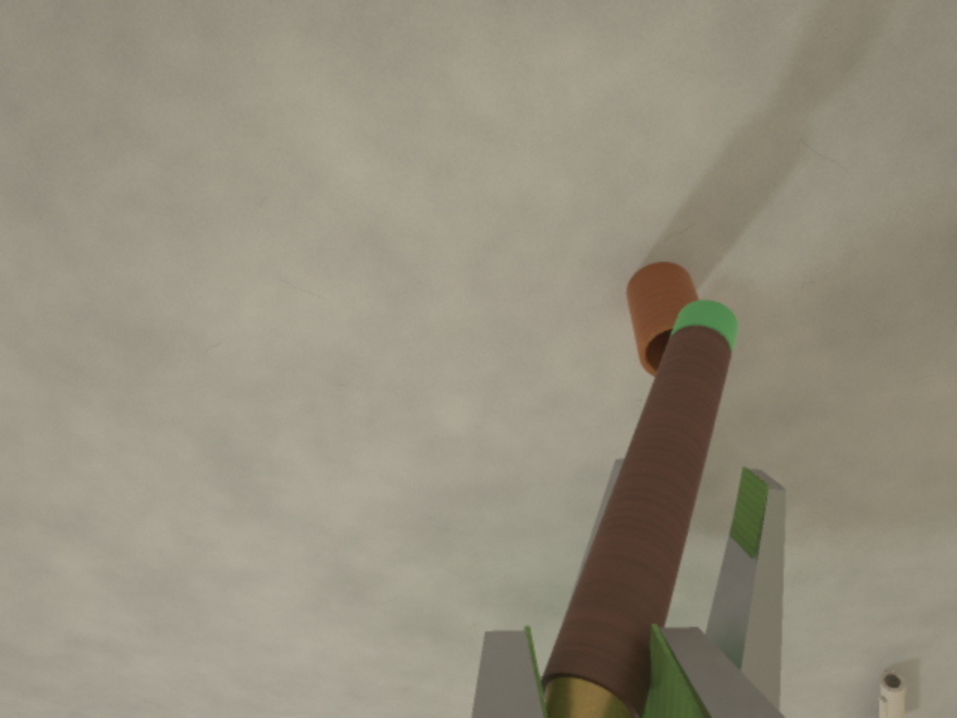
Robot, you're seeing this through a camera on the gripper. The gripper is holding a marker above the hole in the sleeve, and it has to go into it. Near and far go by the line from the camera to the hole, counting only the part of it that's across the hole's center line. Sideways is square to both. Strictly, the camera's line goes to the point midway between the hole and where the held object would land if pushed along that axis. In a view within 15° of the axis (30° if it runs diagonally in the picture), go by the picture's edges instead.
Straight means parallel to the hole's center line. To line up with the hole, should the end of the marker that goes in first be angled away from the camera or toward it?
toward

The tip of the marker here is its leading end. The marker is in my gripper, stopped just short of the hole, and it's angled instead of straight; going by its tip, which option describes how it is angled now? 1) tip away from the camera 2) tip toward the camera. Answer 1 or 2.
1

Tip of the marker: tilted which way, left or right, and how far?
19° to the right

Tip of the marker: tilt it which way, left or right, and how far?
19° to the left

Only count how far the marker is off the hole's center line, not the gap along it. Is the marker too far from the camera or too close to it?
Too close to the camera, by 9.3 mm.

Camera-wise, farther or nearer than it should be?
Nearer

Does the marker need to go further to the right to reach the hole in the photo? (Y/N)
N

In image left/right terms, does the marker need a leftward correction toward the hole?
Yes
